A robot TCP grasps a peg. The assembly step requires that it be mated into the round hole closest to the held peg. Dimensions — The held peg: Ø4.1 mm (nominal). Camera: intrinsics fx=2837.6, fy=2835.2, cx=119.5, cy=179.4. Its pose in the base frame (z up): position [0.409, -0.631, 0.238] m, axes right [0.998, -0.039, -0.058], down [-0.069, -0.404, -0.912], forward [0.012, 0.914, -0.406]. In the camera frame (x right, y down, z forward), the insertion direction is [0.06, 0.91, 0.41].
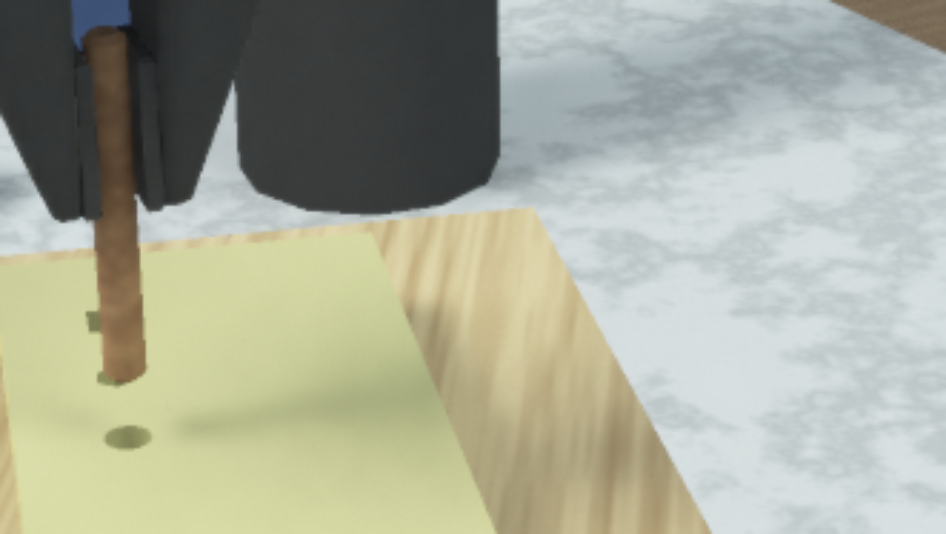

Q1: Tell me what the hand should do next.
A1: It's lined up and straight, so push it straight in.
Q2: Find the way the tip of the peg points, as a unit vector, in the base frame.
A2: [0.00, 0.00, -1.00]
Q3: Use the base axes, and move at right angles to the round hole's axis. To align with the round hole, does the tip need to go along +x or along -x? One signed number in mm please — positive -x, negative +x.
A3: 0.1
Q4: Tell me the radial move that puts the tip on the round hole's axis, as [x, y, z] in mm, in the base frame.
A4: [-0.1, 0.0, 0.0]
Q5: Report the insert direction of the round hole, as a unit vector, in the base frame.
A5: [0.00, 0.00, -1.00]
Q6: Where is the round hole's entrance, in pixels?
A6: (128, 437)
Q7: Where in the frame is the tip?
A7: (125, 376)
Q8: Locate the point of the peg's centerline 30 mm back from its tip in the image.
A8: (106, 79)
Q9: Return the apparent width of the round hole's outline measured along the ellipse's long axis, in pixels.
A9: 49 px
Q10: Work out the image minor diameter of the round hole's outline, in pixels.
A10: 24 px
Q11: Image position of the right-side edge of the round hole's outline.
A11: (152, 436)
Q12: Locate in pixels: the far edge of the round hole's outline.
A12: (127, 425)
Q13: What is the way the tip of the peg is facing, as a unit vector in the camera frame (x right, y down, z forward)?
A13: [0.06, 0.91, 0.41]
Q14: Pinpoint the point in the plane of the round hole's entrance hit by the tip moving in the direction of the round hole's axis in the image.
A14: (129, 437)
